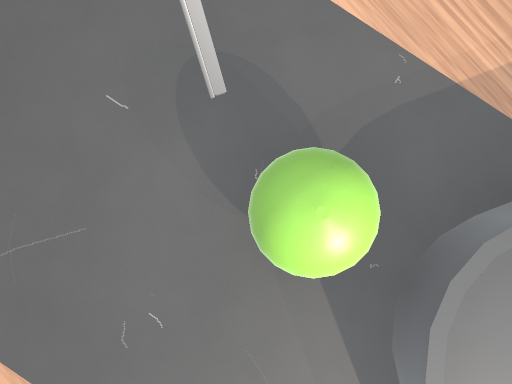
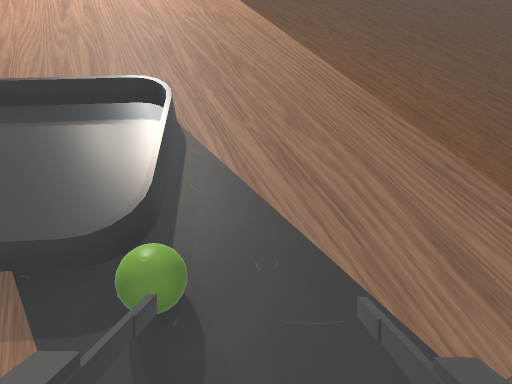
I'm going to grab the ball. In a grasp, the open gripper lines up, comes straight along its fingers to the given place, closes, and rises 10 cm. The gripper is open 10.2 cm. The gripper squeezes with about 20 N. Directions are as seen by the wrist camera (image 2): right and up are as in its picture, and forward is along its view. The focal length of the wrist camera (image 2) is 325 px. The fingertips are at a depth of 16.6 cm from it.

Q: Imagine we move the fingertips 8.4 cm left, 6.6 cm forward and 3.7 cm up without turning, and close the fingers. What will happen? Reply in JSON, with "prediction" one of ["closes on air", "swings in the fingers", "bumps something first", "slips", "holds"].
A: {"prediction": "closes on air"}

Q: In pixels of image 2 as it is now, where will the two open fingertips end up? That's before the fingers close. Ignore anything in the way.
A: (68, 219) and (210, 221)
